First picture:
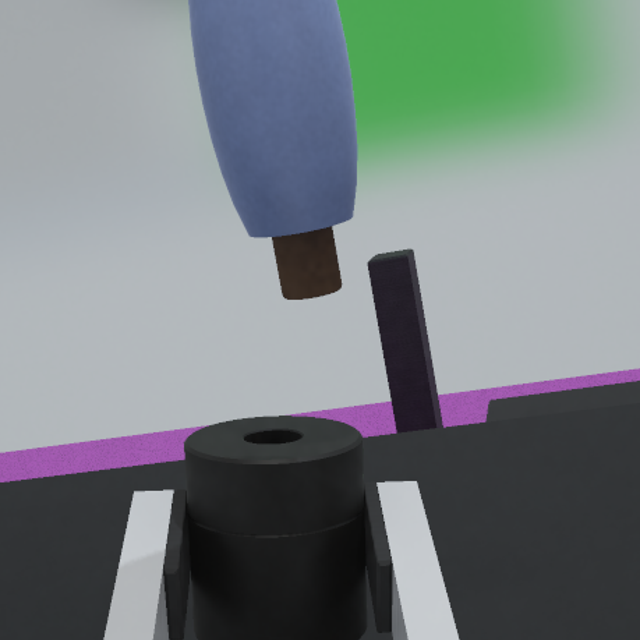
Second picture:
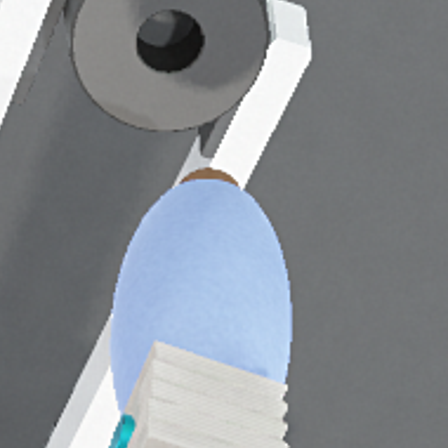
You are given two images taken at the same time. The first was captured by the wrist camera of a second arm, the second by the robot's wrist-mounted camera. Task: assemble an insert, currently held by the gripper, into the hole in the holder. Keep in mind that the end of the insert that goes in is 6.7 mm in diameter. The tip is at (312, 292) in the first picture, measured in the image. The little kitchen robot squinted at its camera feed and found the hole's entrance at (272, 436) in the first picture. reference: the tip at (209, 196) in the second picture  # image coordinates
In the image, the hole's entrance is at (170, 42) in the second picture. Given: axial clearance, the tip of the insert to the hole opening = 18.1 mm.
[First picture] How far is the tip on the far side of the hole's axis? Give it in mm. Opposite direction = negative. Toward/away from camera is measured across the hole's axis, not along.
-7.7

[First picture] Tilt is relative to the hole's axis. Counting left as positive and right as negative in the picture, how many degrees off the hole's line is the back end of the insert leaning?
8°

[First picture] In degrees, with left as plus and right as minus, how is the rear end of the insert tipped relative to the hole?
+8°

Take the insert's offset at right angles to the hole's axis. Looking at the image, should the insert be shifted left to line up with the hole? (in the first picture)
Yes

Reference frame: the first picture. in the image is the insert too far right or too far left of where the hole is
too far right

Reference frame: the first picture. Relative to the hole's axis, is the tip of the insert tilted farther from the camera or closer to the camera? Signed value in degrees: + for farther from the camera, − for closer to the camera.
+3

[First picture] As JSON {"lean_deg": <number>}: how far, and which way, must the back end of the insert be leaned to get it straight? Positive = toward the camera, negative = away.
{"lean_deg": -3}
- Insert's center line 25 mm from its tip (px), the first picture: (271, 61)
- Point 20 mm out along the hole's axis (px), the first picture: (266, 269)
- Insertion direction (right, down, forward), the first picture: [0.04, 0.98, 0.17]
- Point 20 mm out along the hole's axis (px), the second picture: (191, 122)
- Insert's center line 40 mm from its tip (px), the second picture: (194, 422)
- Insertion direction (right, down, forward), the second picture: [-0.10, -0.48, 0.87]
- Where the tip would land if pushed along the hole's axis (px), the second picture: (188, 119)
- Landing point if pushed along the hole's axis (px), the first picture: (318, 452)

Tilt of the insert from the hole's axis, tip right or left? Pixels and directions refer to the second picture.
Right

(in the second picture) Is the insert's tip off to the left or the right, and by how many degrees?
The right, 9°
